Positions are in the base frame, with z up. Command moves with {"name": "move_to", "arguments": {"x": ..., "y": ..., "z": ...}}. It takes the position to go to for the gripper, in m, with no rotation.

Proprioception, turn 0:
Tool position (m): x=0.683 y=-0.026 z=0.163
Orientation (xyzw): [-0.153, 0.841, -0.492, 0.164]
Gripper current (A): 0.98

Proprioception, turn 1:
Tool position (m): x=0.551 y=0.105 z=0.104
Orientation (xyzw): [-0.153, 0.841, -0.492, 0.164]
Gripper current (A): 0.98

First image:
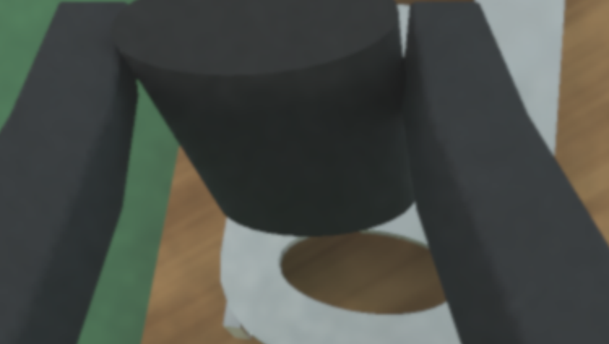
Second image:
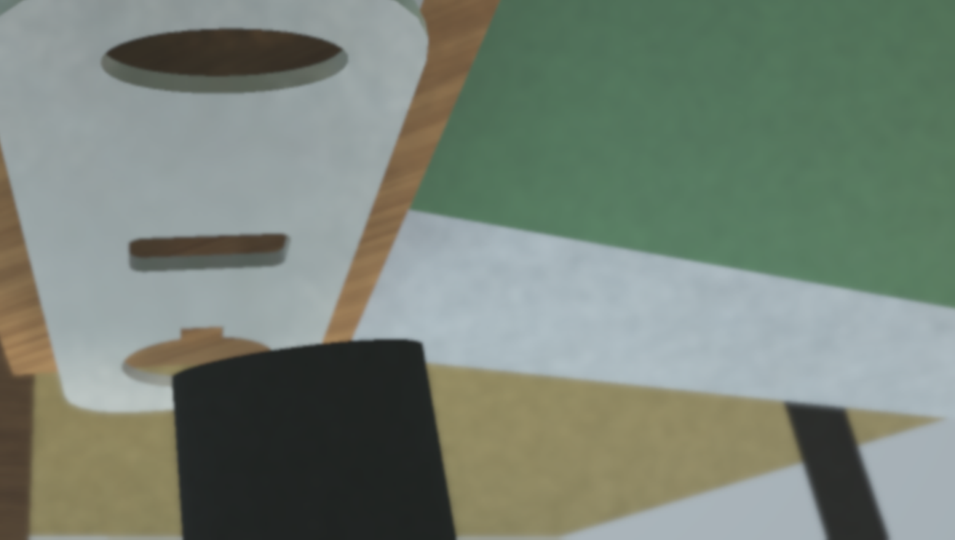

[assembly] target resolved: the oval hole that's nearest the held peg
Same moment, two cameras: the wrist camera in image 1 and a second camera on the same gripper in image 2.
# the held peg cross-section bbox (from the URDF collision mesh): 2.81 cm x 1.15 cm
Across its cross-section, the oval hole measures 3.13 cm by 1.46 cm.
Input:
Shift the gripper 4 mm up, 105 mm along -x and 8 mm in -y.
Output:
{"name": "move_to", "arguments": {"x": 0.446, "y": 0.097, "z": 0.108}}

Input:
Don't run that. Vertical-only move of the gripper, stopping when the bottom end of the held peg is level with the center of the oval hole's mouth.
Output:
{"name": "move_to", "arguments": {"x": 0.551, "y": 0.105, "z": 0.065}}
